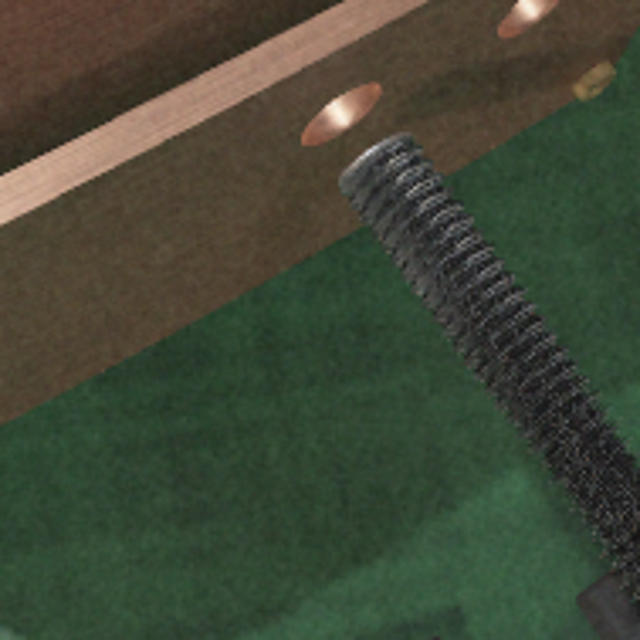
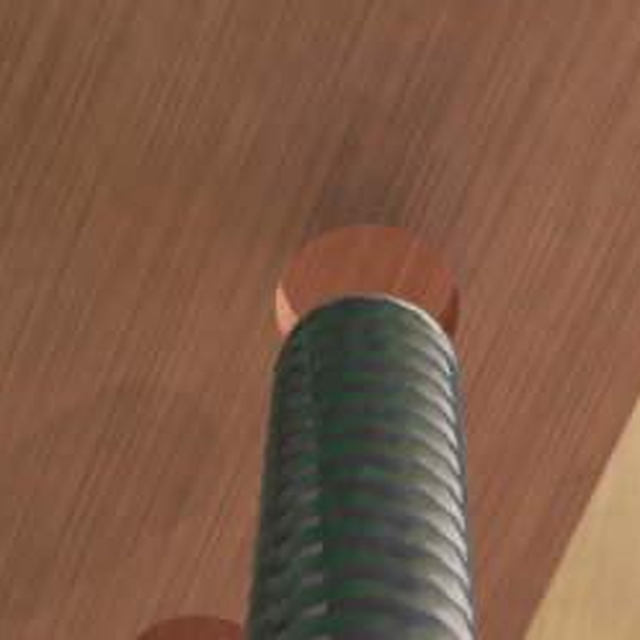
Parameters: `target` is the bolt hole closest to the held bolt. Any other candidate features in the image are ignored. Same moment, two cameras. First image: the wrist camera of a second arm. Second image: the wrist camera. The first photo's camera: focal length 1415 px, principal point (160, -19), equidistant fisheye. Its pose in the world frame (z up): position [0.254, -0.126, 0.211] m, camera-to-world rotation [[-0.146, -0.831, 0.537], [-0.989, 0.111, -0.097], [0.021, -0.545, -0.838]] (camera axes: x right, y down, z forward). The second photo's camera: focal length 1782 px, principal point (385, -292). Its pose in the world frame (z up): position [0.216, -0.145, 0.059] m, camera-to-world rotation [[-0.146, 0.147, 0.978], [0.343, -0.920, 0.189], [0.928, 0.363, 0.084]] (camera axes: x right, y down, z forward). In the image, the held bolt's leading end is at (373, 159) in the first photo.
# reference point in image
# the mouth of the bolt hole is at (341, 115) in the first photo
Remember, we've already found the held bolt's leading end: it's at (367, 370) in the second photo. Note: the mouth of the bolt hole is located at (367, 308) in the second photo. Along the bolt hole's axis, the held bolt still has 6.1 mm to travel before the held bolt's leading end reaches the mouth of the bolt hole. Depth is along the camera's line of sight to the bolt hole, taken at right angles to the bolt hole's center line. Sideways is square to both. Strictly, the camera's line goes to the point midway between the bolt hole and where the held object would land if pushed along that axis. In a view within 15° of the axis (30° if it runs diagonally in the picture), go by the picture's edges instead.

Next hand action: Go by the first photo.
It's lined up and straight, so slide it straight in.
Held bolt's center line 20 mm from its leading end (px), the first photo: (484, 312)
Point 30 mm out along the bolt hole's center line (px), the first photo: (506, 342)
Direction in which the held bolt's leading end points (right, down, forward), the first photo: [-0.51, -0.73, 0.45]
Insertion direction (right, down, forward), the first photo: [-0.51, -0.73, 0.46]
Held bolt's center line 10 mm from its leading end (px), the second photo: (364, 492)
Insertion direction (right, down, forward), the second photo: [-0.01, -0.21, 0.98]
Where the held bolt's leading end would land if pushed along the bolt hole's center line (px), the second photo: (367, 308)
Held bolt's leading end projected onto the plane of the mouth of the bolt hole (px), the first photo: (341, 115)
